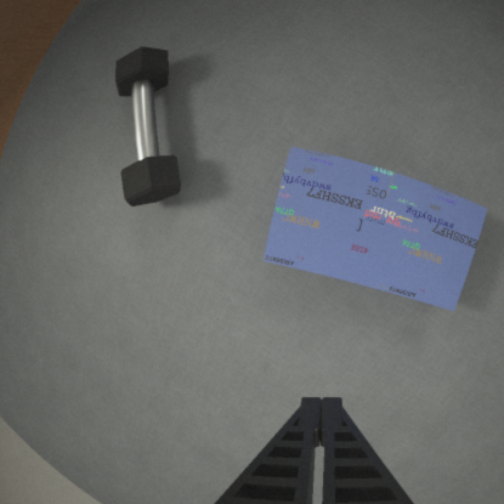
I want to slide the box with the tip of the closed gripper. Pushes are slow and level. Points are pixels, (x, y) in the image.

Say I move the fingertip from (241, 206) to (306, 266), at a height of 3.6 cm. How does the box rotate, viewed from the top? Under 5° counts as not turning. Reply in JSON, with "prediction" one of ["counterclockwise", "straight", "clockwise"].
{"prediction": "counterclockwise"}
